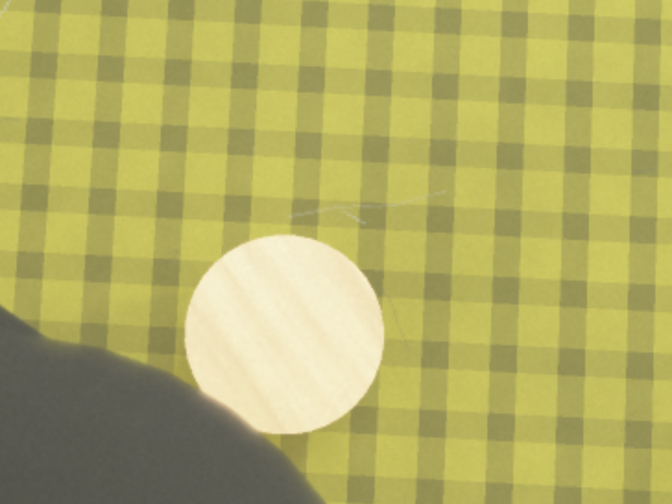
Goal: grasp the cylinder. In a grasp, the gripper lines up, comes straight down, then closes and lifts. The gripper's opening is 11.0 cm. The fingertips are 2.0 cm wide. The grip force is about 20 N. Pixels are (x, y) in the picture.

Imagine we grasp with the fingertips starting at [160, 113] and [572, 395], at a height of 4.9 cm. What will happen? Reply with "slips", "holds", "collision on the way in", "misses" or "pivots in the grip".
slips
